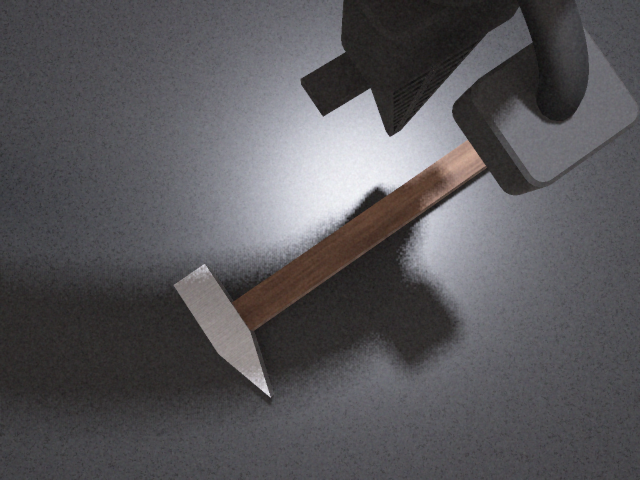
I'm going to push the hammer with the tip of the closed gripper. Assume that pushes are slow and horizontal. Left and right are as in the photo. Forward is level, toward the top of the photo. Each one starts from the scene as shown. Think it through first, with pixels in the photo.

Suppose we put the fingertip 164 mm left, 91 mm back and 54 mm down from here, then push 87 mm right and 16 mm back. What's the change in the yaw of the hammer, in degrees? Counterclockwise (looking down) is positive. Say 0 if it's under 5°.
Center of mass: (244, 310)
Path: (145, 287) to (272, 311)
Looking along the push, its line passes 3 mm left of the center of mass.
The fingertip meets that side 46° from head-on, so it slides along it, and the force ends up left of the center of mass.
That turns it clockwise.
Answer: -20

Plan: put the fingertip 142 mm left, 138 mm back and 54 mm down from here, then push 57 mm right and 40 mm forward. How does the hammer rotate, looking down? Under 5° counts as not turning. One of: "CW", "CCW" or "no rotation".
Center of mass: (244, 310)
Path: (174, 358) to (261, 298)
The line of the push goes through the center of mass.
That leaves almost no lever to turn it.
Answer: no rotation

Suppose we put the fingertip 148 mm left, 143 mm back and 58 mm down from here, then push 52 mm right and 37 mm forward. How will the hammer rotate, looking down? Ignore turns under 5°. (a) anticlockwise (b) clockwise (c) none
Center of mass: (244, 310)
Path: (167, 365) to (246, 310)
Looking along the push, its line passes 1 mm right of the center of mass.
That leaves almost no lever to turn it.
Answer: c

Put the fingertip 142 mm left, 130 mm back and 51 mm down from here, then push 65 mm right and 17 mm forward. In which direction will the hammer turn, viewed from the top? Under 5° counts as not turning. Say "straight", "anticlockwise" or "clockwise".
Center of mass: (244, 310)
Path: (173, 346) to (271, 320)
Looking along the push, its line passes 12 mm right of the center of mass.
Pushing on the right turns it counterclockwise.
Answer: anticlockwise

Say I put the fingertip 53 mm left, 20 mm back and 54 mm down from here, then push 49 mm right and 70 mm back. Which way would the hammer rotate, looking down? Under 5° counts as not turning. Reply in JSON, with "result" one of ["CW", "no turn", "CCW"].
Center of mass: (244, 310)
Path: (308, 187) to (379, 286)
Looking along the push, its line passes 85 mm left of the center of mass.
Pushing on the left turns it clockwise.
Answer: {"result": "CW"}
